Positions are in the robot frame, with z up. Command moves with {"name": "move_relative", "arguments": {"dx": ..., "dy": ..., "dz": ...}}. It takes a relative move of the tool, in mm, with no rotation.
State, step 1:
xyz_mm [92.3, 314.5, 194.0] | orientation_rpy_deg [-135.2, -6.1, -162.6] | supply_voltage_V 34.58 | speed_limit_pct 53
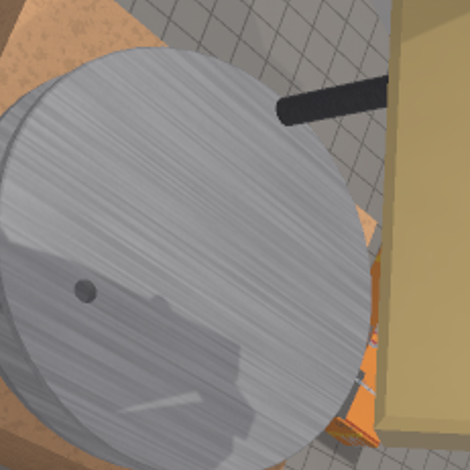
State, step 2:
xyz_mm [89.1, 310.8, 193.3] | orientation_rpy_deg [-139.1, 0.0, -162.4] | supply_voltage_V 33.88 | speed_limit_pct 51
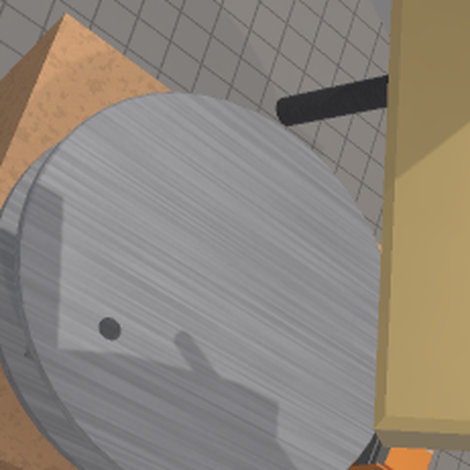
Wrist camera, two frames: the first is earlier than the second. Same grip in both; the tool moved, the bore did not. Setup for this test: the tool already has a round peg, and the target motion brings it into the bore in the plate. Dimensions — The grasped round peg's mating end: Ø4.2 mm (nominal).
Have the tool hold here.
{"name": "move_relative", "arguments": {"dx": 0.0, "dy": 0.0, "dz": 0.0}}

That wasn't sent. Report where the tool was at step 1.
[92.3, 314.5, 194.0]
